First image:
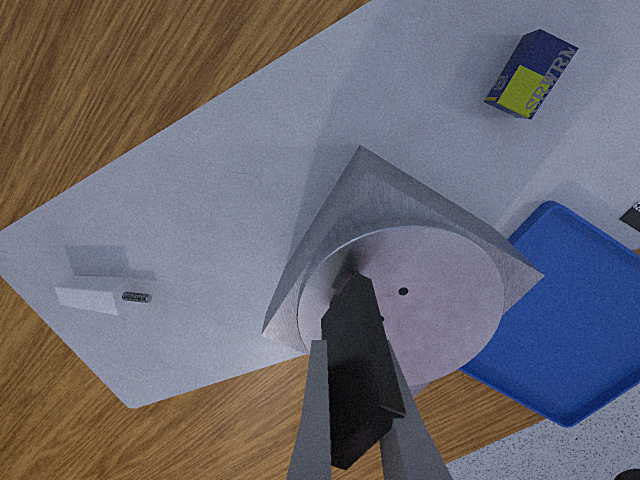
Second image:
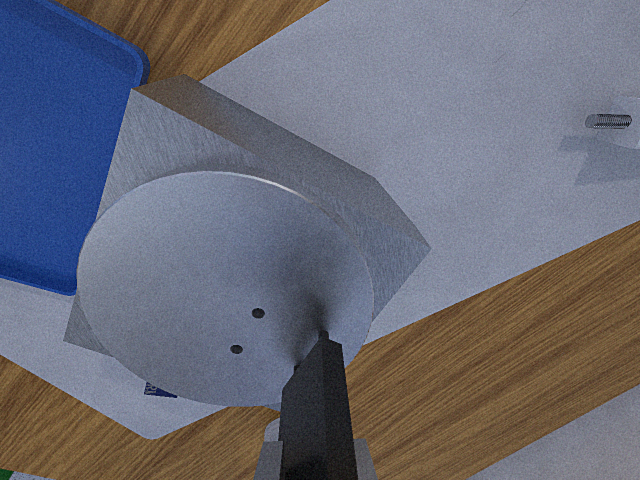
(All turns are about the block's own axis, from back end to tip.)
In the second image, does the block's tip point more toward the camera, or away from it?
away

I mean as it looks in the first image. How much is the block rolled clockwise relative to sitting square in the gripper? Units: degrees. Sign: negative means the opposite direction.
29

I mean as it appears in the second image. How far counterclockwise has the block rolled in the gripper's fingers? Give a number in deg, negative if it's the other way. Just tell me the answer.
-29

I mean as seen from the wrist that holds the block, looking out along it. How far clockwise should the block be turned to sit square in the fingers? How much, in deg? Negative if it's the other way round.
-29
